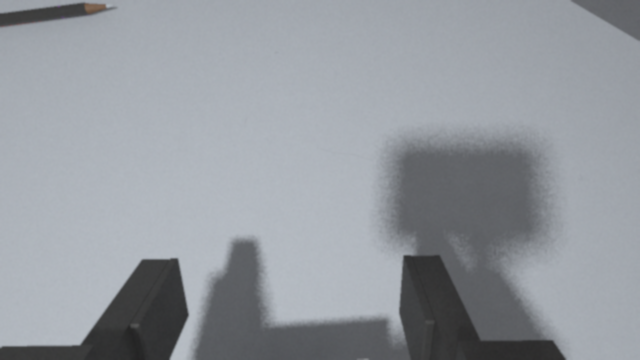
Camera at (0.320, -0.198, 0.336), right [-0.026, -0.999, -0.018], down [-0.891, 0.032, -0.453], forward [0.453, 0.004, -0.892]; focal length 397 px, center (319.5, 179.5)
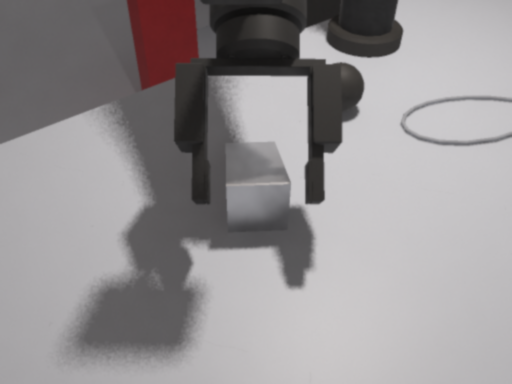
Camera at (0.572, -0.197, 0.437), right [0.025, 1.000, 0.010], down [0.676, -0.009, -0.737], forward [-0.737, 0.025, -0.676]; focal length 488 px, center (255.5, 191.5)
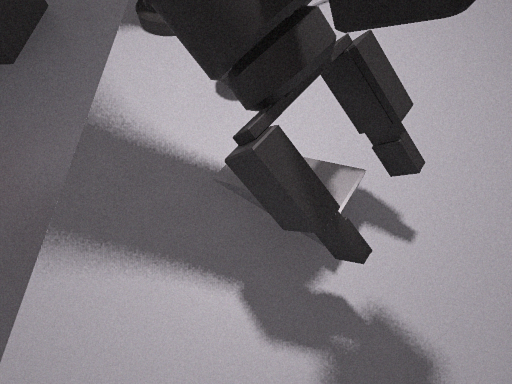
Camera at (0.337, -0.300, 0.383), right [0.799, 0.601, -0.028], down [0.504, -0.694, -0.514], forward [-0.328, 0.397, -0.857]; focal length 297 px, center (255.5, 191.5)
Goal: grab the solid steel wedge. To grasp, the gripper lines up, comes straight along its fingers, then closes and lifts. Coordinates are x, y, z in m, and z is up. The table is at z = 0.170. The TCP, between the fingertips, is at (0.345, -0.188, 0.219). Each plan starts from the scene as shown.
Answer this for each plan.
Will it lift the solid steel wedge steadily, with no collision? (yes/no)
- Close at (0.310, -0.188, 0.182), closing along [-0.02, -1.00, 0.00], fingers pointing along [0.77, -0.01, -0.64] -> yes
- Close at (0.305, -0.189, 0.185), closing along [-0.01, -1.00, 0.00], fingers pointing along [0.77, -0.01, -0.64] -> yes
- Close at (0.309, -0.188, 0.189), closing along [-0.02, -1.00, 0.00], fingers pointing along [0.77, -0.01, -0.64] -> yes
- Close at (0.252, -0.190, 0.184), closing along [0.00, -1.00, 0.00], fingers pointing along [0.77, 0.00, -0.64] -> no
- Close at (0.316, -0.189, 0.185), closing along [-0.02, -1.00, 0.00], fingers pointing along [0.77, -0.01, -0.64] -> yes
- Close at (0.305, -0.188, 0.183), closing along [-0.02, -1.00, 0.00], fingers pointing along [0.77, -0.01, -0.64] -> yes
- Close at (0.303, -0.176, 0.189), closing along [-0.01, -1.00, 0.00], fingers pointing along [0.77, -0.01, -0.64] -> no
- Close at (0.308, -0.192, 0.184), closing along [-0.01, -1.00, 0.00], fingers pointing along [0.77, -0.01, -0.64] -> yes
